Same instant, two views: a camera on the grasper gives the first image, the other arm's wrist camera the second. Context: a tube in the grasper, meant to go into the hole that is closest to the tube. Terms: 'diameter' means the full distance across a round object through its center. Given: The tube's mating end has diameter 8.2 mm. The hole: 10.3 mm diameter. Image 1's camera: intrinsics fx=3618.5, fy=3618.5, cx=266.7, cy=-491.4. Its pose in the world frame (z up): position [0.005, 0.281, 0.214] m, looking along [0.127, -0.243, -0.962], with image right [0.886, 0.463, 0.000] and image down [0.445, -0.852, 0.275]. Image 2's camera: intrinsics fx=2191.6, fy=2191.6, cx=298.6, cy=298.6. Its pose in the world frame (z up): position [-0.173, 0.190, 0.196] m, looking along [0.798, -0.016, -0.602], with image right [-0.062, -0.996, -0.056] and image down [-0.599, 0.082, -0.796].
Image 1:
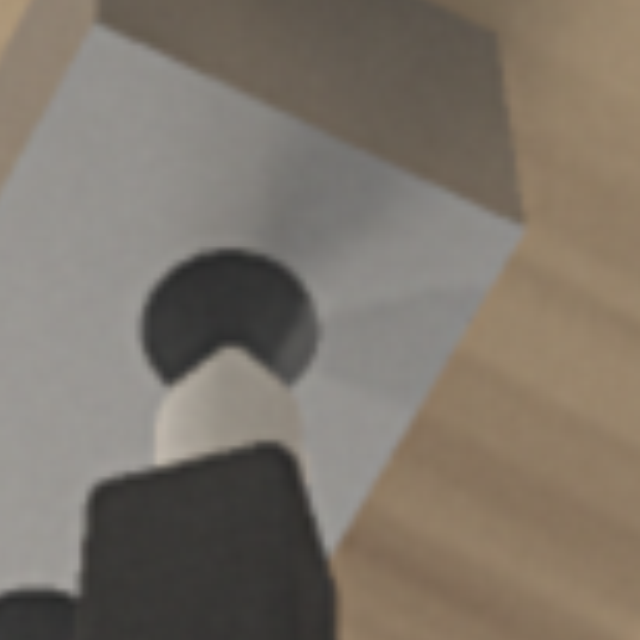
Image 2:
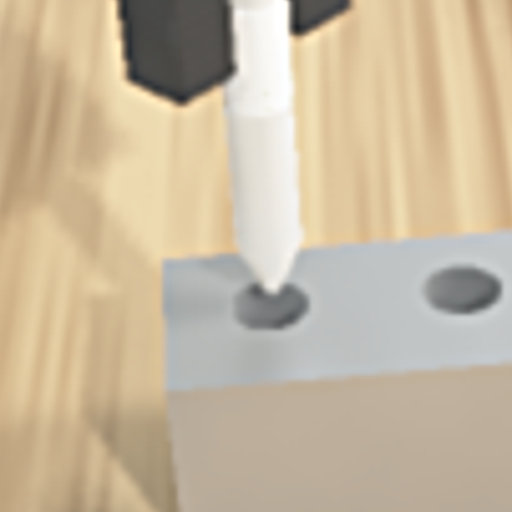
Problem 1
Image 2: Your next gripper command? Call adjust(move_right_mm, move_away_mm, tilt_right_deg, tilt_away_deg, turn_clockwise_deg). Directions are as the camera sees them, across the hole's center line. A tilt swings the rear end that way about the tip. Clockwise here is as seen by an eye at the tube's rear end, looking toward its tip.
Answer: adjust(-0.6, -0.5, 0, 0, 0)
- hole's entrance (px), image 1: (229, 330)
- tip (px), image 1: (231, 363)
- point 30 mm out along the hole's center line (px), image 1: (223, 628)
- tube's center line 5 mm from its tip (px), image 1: (231, 409)
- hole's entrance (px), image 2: (269, 305)
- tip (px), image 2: (272, 287)
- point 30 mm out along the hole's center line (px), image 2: (252, 105)
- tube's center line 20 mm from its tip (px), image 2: (261, 155)
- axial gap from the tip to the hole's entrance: 2.5 mm
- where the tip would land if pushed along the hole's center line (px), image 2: (273, 302)
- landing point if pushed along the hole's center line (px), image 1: (232, 341)
